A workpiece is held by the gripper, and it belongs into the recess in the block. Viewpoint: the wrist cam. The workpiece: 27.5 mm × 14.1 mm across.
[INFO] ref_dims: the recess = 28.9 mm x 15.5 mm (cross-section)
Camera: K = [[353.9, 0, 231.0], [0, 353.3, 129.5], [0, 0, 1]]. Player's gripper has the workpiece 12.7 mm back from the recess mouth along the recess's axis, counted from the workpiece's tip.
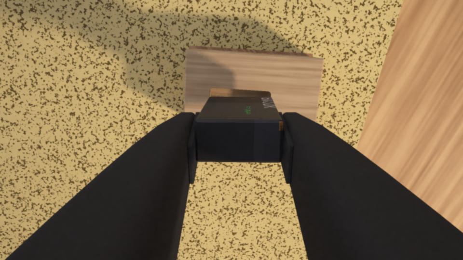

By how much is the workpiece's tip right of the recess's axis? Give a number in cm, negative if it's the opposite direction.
0.0
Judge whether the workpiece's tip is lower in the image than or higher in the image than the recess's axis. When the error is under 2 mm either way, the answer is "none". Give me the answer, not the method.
none
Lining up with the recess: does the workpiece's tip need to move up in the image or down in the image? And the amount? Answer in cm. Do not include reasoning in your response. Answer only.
0.1 cm up
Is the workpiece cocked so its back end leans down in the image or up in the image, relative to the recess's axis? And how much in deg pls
0.7° down
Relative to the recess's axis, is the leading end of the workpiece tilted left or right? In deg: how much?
2.7° right
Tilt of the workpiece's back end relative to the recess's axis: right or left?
left
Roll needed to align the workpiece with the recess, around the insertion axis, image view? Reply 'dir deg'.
cw 3.8
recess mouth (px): (239, 105)
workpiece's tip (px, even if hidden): (240, 112)
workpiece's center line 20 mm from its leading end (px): (239, 122)
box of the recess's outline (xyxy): [208, 87, 271, 123]
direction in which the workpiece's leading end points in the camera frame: [0.04, -0.25, 0.97]
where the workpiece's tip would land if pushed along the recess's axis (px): (239, 107)
